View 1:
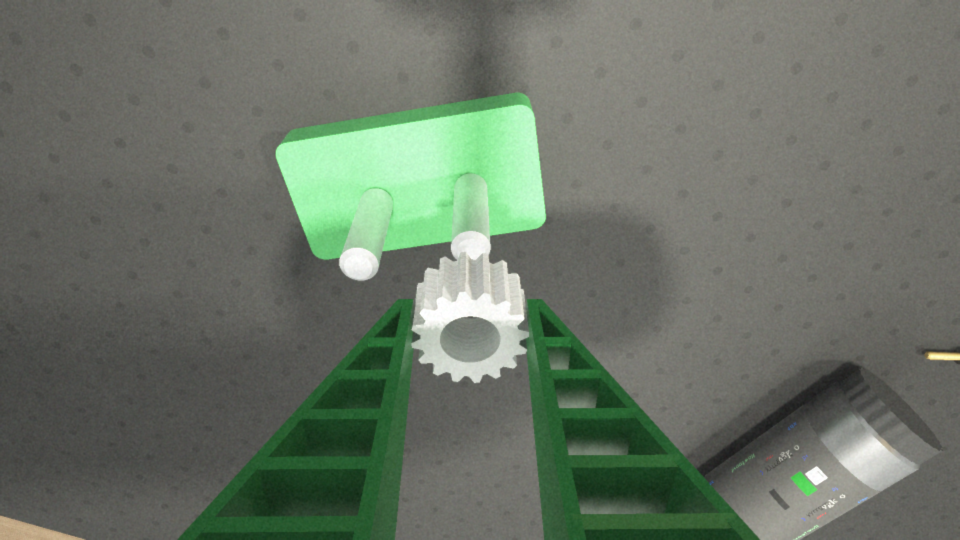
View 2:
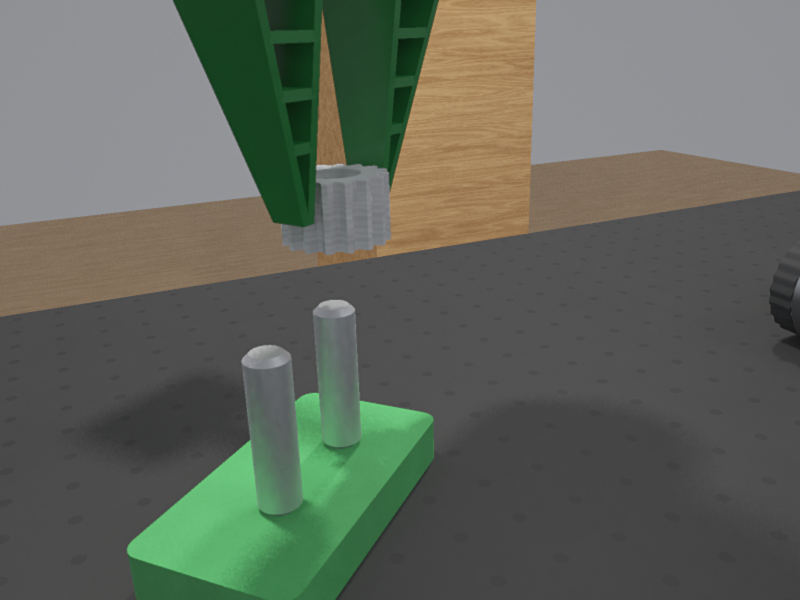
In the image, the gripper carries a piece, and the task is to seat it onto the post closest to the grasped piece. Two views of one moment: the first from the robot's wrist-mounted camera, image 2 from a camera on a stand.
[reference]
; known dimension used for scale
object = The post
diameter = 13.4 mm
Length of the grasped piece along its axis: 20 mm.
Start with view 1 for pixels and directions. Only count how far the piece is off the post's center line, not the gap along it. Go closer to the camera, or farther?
Closer.
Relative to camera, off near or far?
Far
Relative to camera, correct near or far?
Near
